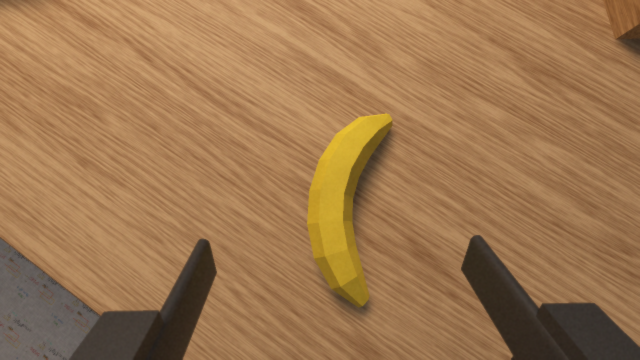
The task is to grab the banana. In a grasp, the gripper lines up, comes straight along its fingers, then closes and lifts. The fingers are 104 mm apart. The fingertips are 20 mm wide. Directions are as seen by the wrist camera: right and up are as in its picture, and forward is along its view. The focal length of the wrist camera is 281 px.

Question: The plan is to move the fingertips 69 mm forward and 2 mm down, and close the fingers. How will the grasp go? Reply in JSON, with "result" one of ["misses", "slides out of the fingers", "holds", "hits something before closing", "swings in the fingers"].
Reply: {"result": "holds"}

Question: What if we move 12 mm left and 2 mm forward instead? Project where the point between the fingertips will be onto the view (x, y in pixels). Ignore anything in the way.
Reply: (312, 254)

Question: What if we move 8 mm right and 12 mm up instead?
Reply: (360, 227)

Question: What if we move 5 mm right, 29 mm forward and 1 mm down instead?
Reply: (346, 241)

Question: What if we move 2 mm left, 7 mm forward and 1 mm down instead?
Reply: (335, 252)
